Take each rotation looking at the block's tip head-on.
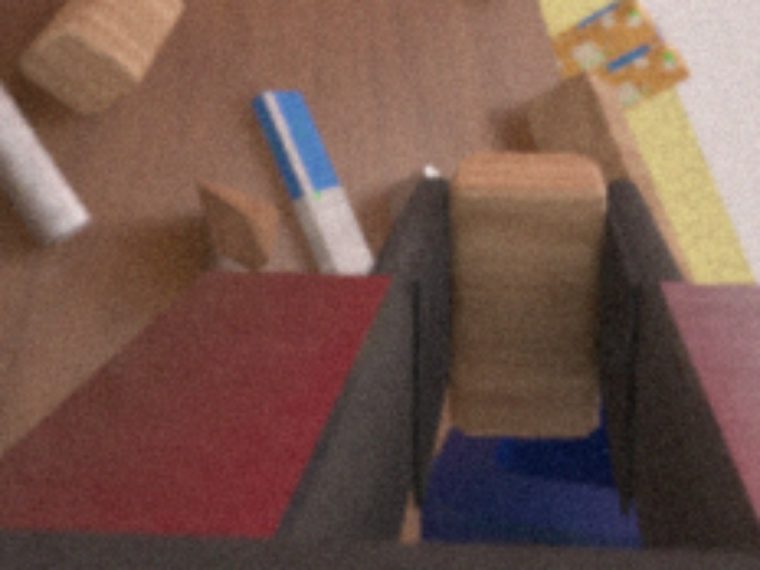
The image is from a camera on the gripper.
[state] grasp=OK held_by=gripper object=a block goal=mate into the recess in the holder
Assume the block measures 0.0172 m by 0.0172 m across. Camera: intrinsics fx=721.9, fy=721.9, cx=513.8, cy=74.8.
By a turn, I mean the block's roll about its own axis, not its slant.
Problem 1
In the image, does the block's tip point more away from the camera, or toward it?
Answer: Away
